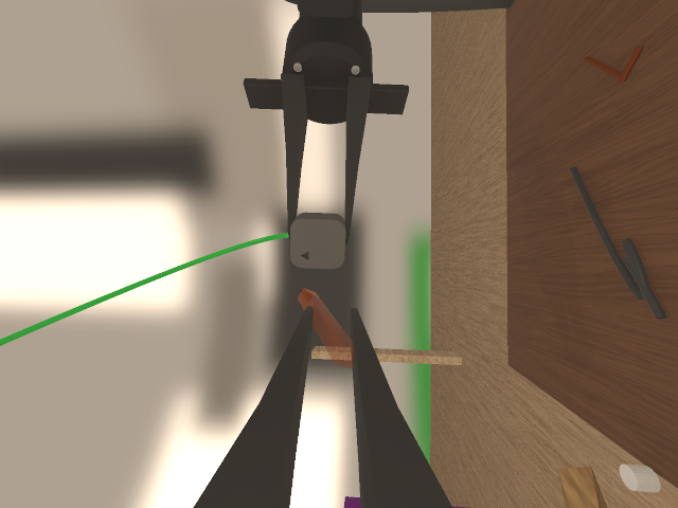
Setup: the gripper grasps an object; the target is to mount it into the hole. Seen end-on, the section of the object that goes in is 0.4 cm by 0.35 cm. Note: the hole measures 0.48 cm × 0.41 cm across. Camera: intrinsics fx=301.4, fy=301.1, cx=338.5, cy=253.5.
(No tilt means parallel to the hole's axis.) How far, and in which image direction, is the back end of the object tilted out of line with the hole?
21° to the right

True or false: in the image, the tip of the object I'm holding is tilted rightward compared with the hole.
False

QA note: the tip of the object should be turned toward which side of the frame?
Right

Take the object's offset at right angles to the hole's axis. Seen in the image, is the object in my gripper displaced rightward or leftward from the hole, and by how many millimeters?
Rightward, 3.0 mm

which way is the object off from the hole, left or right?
right

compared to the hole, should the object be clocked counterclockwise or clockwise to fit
counterclockwise

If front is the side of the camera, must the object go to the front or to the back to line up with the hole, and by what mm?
To the front, 8.9 mm.

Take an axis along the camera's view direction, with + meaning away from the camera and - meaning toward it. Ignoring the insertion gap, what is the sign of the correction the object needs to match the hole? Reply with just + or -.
-
